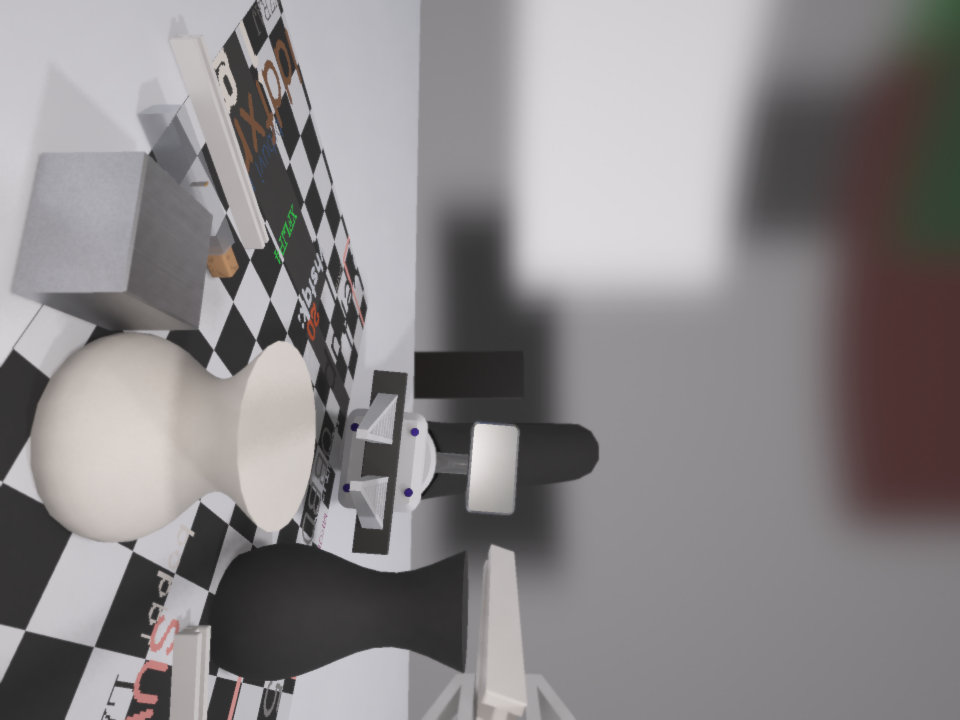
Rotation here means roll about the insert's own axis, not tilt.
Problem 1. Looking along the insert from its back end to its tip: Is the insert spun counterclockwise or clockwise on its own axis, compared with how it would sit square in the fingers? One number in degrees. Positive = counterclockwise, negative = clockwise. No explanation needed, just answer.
-19
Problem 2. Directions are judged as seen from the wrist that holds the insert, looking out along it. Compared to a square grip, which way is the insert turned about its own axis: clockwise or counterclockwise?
clockwise
